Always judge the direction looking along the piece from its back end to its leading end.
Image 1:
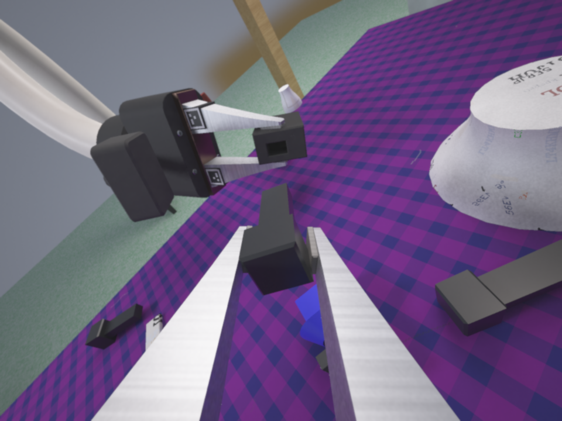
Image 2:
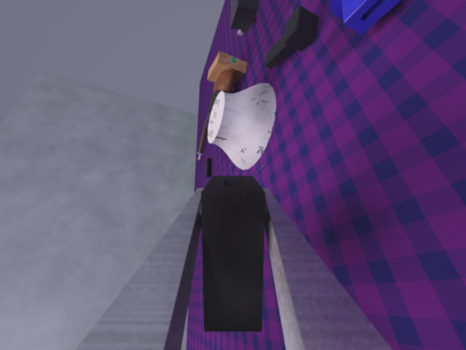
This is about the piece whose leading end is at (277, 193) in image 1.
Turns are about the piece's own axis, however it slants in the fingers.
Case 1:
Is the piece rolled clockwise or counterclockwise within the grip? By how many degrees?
Counterclockwise, 22 degrees
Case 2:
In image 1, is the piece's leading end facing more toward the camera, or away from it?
Away
